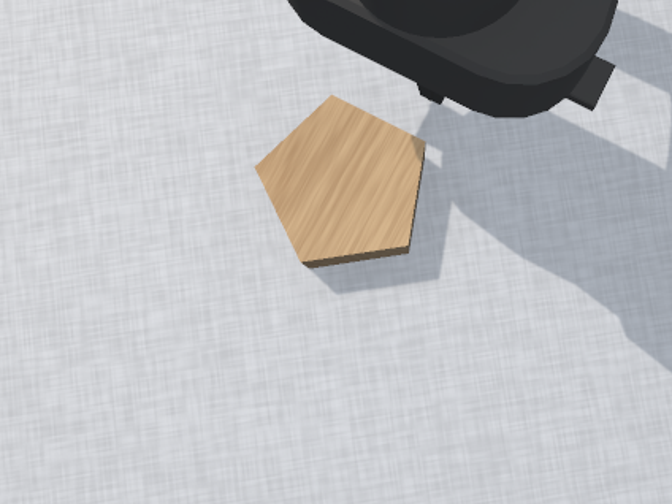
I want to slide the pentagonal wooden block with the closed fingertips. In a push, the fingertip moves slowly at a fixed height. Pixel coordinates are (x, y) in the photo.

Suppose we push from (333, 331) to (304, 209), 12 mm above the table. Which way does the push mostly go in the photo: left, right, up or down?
up

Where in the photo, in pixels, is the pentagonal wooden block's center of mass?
(346, 187)

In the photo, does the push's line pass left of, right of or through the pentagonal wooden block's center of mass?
Left of it

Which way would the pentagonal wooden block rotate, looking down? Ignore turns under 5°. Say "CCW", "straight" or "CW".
CW
